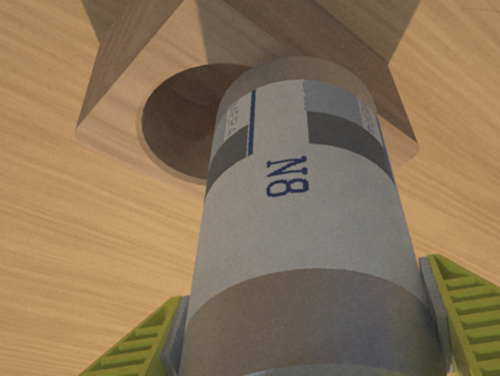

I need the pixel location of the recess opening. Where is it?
[223, 131]
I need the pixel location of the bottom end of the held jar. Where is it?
[297, 124]
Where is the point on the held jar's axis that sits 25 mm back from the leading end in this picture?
[299, 165]
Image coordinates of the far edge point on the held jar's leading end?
[297, 178]
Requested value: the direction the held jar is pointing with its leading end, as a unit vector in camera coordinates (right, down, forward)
[-0.04, -0.63, 0.77]
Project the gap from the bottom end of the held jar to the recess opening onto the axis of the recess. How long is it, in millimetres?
5 mm
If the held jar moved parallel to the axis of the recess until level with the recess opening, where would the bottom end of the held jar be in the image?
[295, 115]
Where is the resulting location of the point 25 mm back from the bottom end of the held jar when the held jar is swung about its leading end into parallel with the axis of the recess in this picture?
[304, 170]
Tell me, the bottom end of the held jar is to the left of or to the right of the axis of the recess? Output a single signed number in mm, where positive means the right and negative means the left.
29
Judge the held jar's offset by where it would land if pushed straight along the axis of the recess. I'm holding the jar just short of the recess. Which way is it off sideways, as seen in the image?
Right.
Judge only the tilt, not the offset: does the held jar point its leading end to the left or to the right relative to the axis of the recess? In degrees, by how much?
4 degrees right
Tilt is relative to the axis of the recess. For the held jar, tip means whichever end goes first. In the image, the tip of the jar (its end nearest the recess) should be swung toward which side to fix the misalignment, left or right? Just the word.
left
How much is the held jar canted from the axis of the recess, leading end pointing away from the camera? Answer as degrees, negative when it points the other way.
6
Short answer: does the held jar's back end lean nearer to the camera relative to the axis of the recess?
Yes
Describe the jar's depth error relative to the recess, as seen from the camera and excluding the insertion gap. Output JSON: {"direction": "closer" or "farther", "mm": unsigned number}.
{"direction": "closer", "mm": 6}
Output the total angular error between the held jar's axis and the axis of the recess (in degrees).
7
